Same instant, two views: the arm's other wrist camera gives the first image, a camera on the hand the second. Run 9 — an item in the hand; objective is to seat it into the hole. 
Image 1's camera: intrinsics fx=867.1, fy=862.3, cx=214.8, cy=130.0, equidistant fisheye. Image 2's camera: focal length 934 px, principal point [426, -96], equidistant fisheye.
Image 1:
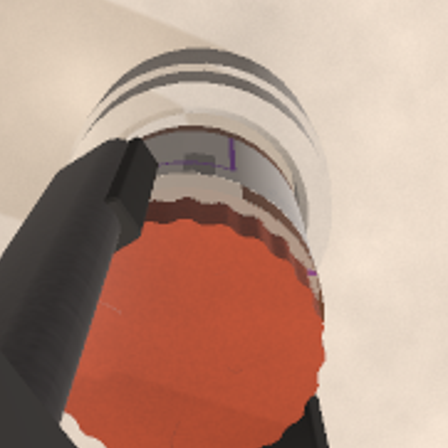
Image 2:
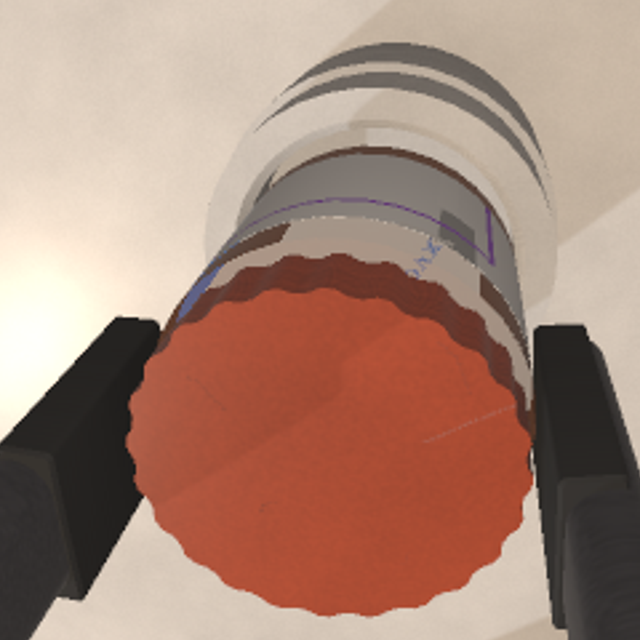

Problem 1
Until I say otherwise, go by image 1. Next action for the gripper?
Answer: It's lined up and straight, so guide it straight in.
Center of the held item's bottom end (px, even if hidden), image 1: [193, 226]
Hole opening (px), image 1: [195, 217]
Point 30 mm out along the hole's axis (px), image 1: [192, 258]
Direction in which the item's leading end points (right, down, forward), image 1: [0.00, -0.22, 0.98]
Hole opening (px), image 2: [377, 261]
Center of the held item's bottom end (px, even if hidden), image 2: [376, 276]
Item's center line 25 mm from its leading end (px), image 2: [362, 330]
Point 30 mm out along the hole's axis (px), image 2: [361, 322]
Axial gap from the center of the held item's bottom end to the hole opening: 8.9 mm
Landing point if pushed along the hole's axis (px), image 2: [380, 260]
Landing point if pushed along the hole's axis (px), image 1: [193, 215]
